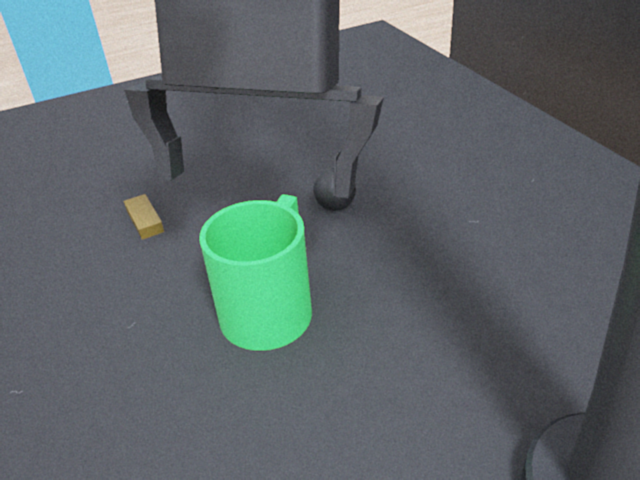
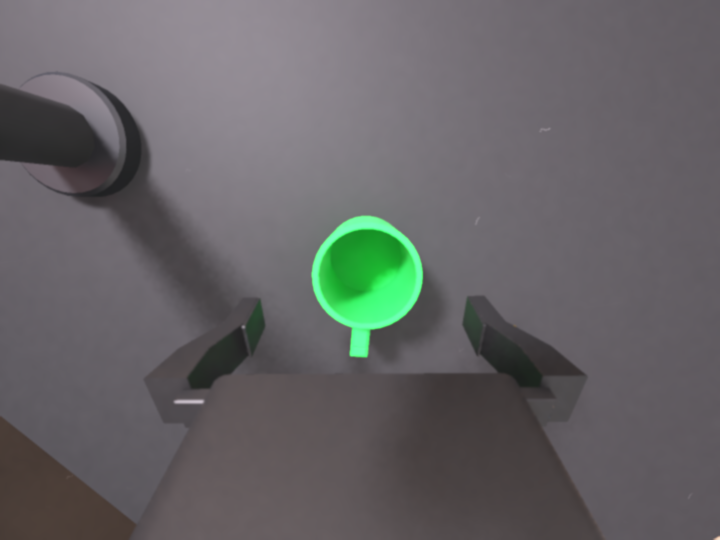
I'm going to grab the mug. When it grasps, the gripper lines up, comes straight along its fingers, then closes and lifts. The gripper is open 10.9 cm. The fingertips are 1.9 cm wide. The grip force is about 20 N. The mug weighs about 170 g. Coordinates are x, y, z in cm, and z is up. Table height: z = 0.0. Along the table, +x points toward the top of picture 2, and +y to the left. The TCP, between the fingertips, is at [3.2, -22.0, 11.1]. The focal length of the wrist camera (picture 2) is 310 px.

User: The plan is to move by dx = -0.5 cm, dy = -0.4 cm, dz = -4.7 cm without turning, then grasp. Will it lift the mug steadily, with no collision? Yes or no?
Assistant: Yes

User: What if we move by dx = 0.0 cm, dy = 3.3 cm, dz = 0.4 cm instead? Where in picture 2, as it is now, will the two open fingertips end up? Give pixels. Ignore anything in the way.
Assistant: [198, 314] and [403, 312]

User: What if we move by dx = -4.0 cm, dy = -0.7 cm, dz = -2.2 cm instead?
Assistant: [288, 358] and [459, 357]
